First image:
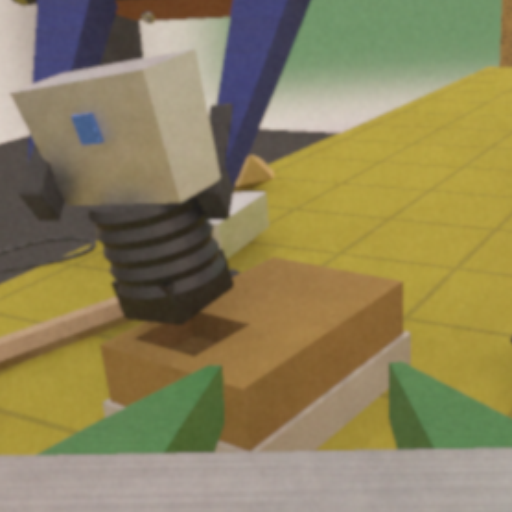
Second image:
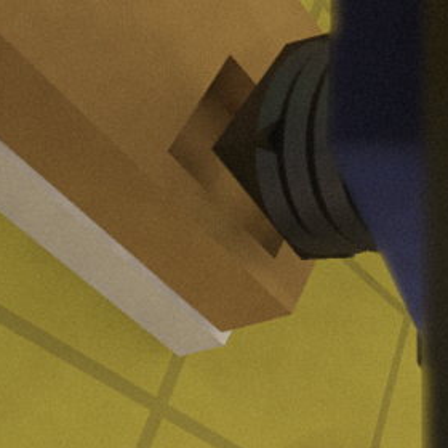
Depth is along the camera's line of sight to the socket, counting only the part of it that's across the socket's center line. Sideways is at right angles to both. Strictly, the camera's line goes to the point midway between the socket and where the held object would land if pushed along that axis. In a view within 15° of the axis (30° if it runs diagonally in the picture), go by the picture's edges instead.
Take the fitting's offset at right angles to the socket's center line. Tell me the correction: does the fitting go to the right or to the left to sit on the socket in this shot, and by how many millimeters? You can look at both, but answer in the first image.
To the right, 2.3 millimeters
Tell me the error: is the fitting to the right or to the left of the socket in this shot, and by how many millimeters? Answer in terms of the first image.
To the left, 2.3 millimeters
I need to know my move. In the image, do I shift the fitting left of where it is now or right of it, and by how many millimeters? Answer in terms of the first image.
Right of it, 2.3 mm
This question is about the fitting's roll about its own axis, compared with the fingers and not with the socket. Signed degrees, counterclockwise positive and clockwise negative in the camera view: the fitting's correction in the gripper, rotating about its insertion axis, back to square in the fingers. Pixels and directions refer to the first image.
26°
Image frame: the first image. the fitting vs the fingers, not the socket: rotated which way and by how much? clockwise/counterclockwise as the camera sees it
clockwise, 26°
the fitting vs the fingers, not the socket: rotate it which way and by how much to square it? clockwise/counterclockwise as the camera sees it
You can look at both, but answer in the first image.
counterclockwise, 26°
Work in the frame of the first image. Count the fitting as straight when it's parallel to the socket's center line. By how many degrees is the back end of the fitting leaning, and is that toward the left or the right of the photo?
11°, toward the left.
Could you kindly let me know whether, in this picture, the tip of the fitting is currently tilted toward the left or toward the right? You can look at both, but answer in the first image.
The tip is tilted toward the right.
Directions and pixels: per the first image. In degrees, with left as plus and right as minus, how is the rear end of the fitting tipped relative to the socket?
+11°
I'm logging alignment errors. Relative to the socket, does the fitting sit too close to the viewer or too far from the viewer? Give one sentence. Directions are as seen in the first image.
It sits too far from the viewer.
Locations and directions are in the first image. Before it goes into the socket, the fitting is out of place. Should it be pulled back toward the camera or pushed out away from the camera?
Pulled back
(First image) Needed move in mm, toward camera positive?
0.7 mm
